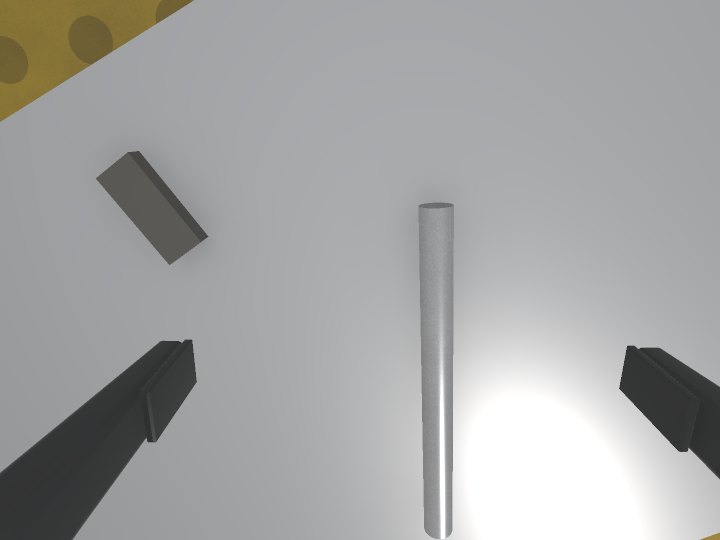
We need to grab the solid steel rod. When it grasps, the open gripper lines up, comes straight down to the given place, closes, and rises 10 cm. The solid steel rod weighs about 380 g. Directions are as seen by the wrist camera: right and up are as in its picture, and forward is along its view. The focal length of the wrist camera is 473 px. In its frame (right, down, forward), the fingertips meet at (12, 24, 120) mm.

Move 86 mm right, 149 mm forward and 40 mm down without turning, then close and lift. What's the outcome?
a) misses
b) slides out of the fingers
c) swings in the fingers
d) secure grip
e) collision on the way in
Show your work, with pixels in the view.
Open fingertips: (436, 381) and (628, 384)
Their height above the table: 6 mm
Way in: a finger hits the solid steel rod at (439, 382).
Answer: e

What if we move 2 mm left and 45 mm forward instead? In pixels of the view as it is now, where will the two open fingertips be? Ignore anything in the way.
(233, 336) and (543, 340)
